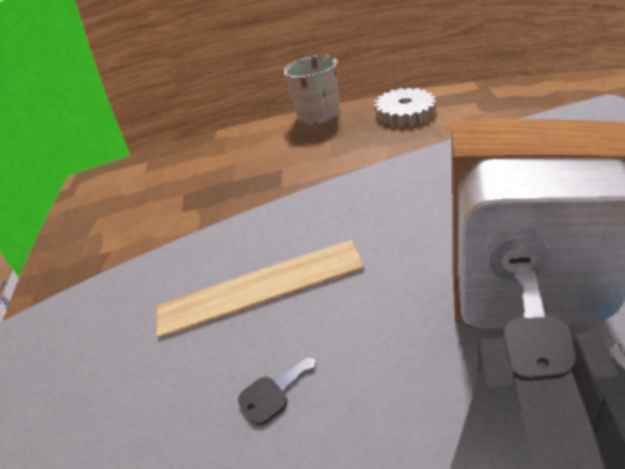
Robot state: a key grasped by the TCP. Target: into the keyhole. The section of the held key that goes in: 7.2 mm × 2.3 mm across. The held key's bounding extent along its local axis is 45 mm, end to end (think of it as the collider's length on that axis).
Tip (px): [523, 268]
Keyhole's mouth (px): [519, 260]
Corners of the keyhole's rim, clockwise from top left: [509, 258], [530, 257], [529, 262], [508, 263]
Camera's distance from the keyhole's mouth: 17.1 cm
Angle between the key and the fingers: 21.2 degrees
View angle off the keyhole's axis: 46.8 degrees
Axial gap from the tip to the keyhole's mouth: 3.0 mm
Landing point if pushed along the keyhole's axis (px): [522, 262]
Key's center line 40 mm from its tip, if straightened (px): [541, 362]

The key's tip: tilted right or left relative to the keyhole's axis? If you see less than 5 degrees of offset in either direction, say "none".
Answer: none

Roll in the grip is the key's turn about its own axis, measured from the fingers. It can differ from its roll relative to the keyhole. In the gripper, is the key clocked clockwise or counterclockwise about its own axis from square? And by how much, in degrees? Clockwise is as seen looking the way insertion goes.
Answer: Hard to tell from this view: somewhere between 8.0 degrees clockwise and 20.0 degrees counterclockwise. A closer look or another angle would help.

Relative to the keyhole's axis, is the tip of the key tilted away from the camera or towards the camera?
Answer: Towards

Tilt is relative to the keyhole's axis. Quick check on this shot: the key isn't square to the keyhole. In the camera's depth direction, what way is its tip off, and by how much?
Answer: Toward the camera, 2.9°

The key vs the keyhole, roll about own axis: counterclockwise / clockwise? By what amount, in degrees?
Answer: Can't tell exactly from this view: somewhere between 3.0 degrees clockwise and 24.0 degrees counterclockwise. I'd look again from closer, or from another side.
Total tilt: 2.9 degrees
